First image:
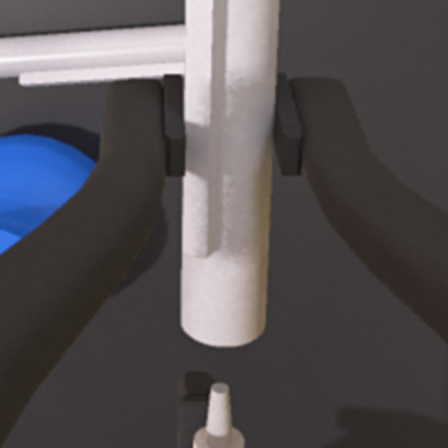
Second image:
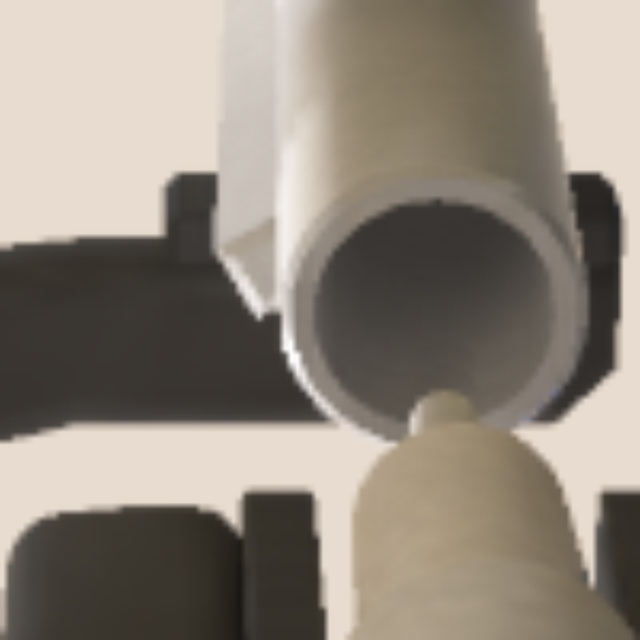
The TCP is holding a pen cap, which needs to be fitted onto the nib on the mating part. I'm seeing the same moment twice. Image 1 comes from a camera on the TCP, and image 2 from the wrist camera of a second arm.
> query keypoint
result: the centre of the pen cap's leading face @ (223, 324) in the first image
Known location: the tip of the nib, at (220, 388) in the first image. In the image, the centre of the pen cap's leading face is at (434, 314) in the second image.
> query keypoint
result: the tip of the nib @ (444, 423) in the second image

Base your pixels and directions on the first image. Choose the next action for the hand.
It's lined up and straight, so push it straight on.
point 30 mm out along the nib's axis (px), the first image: (224, 136)
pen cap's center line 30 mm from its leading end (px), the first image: (230, 57)
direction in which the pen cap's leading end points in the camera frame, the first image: [0.00, 0.94, 0.35]
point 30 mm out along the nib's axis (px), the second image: (391, 90)
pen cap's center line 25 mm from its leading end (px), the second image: (411, 50)
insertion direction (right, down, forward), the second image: [0.00, 0.36, -0.93]
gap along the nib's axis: 8.0 mm
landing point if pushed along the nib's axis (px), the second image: (451, 416)
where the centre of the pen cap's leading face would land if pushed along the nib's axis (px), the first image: (221, 387)
